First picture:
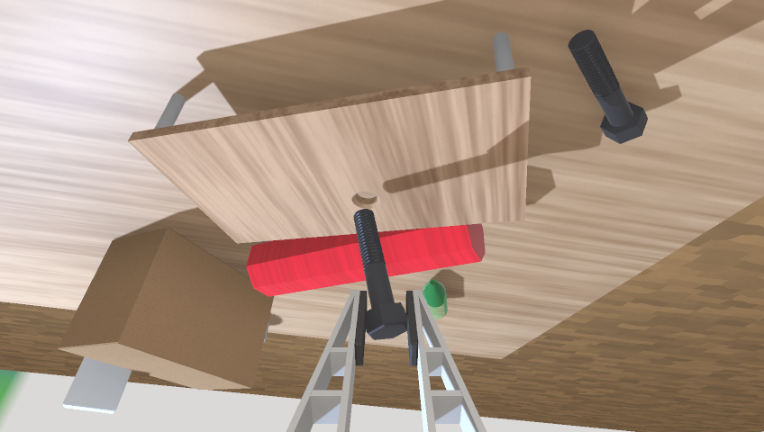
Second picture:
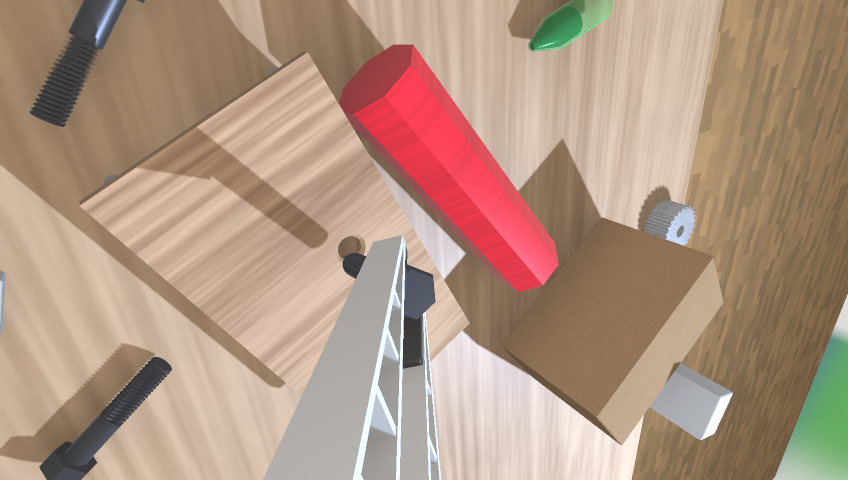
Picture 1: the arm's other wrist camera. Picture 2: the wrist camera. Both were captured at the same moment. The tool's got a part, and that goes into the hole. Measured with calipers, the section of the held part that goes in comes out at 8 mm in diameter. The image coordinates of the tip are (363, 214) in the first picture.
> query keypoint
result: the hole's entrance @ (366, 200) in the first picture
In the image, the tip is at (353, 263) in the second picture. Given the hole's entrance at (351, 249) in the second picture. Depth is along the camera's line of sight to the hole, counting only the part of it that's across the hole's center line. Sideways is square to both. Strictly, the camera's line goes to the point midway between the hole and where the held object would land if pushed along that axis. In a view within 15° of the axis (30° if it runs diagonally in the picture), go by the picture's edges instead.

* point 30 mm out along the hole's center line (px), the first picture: (358, 268)
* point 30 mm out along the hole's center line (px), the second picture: (393, 283)
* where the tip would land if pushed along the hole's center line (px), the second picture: (342, 254)
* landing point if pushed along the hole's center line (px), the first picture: (365, 195)
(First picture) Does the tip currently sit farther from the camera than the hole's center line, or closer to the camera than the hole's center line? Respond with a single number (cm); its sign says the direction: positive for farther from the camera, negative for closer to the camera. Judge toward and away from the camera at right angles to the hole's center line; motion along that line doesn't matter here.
-0.35
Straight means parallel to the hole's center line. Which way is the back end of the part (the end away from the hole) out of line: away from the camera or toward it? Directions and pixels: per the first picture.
Toward it
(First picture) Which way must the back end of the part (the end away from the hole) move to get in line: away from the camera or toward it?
Away from the camera
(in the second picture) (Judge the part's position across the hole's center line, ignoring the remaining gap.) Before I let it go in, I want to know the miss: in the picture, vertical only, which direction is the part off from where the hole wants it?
Down
